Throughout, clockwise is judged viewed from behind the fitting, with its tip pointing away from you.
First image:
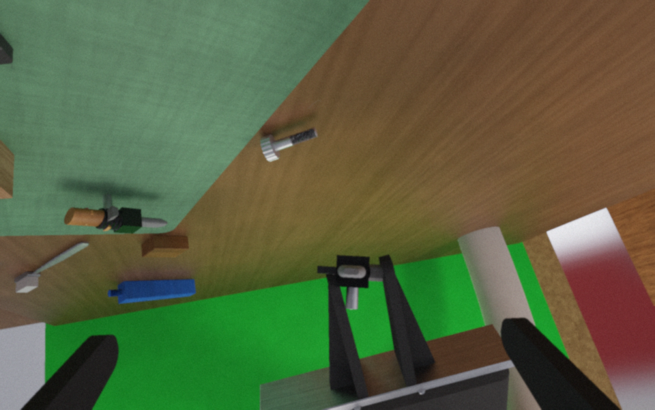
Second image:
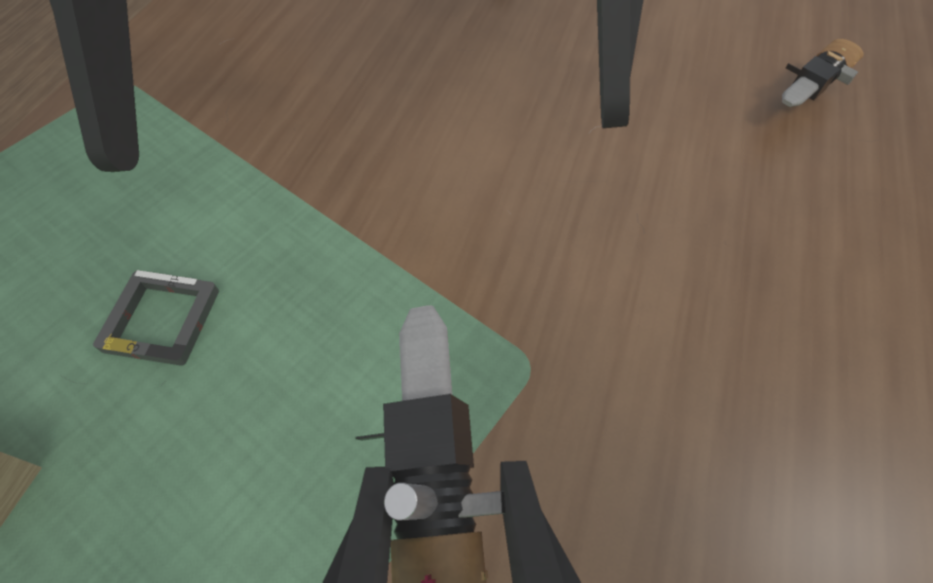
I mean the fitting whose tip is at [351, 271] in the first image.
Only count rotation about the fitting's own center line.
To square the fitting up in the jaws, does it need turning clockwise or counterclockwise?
clockwise

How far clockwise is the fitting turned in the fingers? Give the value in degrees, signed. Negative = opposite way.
-18
